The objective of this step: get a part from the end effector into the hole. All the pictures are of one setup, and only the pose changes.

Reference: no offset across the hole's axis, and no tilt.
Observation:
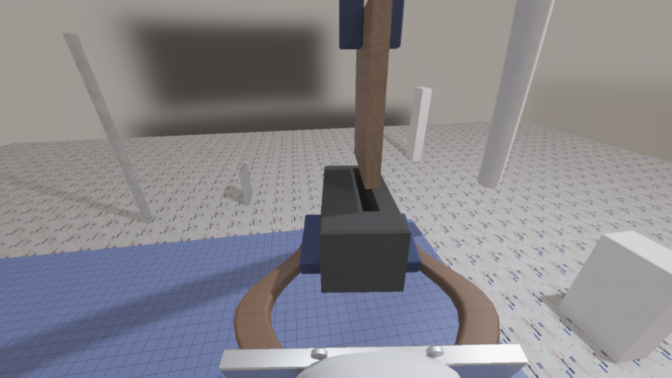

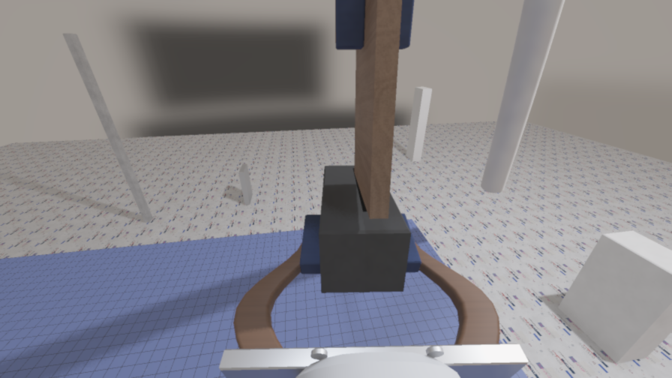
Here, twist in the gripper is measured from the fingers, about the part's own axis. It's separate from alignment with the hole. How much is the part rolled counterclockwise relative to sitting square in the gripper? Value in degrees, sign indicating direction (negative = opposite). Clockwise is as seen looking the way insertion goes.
0.0
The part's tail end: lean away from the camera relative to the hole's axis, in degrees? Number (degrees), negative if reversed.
+4.6
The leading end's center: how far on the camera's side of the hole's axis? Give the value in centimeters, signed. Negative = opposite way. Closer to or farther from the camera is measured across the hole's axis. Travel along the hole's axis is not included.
+2.6
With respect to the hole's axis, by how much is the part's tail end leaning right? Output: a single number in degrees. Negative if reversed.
-0.7
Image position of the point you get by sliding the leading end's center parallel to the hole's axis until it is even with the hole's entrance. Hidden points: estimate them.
(366, 207)

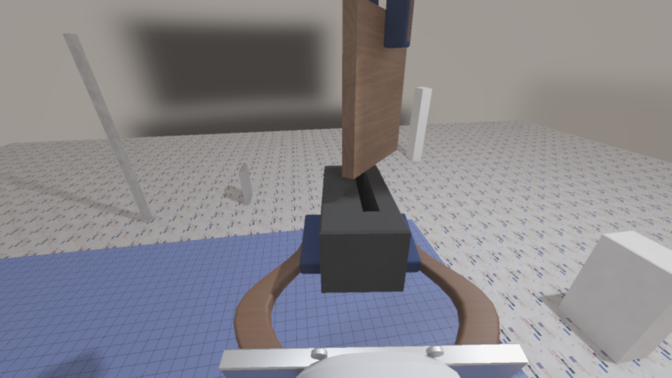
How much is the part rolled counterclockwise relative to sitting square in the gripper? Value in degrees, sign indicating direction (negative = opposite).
0.0
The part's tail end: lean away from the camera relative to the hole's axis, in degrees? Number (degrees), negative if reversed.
-0.7
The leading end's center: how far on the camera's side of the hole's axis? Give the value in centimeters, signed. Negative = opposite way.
-0.9
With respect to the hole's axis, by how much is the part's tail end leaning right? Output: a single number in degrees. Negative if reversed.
+0.1
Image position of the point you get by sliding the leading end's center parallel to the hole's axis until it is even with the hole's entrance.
(372, 180)

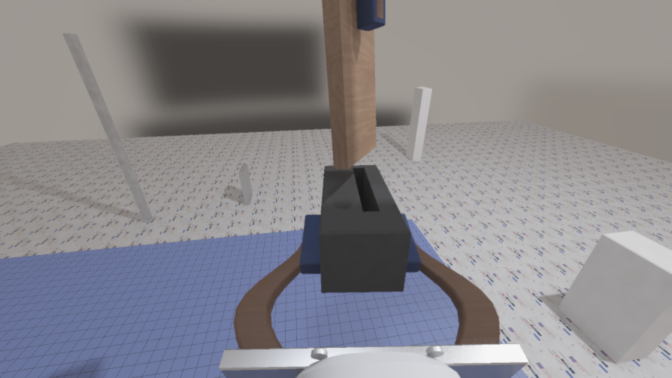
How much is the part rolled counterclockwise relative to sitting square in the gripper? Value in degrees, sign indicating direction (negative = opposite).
+29.1
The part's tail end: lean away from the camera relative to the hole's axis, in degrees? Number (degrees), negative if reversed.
+5.5
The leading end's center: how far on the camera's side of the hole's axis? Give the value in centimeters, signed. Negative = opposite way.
+0.2
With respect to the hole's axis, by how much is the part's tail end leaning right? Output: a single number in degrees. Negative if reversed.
-4.0
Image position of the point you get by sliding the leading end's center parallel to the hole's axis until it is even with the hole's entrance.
(358, 186)

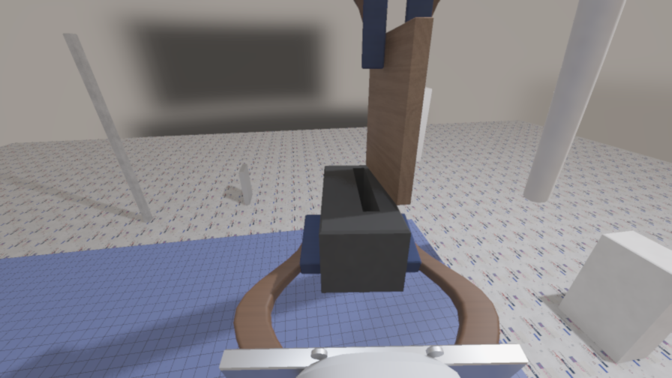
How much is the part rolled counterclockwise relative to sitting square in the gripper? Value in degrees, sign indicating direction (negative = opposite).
+15.6
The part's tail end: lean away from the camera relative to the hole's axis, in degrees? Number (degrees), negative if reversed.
0.0
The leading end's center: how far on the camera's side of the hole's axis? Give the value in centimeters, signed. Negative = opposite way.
-0.2
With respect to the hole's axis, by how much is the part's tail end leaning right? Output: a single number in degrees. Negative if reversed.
0.0
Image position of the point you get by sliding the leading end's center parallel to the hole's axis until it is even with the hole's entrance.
(383, 185)

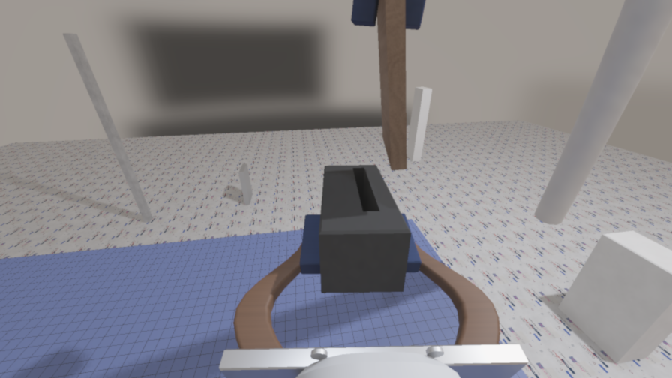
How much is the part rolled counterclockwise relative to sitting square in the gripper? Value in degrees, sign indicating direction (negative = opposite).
+8.6
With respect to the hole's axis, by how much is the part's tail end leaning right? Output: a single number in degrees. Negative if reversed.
-6.4
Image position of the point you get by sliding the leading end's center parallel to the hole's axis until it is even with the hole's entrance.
(389, 185)

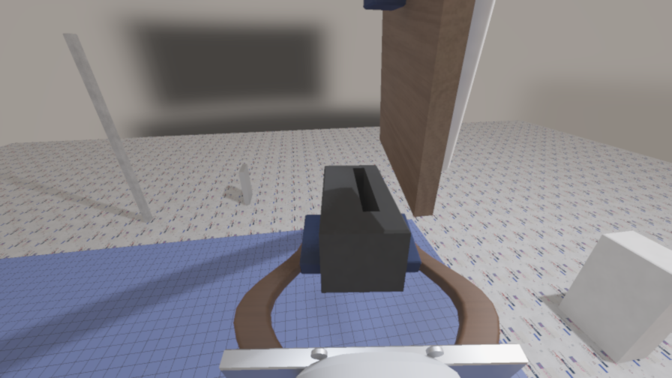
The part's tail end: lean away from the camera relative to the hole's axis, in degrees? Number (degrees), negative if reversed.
-13.7
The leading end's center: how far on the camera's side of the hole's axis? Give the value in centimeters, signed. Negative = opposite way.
+2.5
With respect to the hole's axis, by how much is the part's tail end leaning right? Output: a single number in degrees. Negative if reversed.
-1.9
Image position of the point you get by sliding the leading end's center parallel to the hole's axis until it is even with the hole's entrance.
(396, 208)

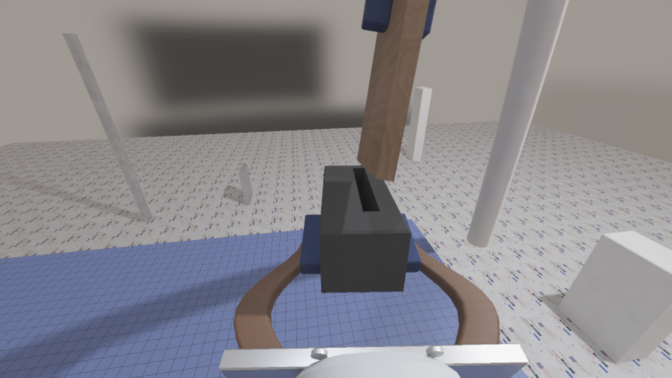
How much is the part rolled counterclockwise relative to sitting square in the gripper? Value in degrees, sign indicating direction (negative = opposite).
0.0
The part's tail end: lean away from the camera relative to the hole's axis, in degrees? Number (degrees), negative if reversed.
+12.2
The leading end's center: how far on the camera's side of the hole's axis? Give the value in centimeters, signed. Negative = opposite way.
+2.1
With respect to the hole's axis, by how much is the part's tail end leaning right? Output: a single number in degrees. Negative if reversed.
+7.1
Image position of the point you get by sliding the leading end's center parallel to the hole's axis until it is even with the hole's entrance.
(369, 202)
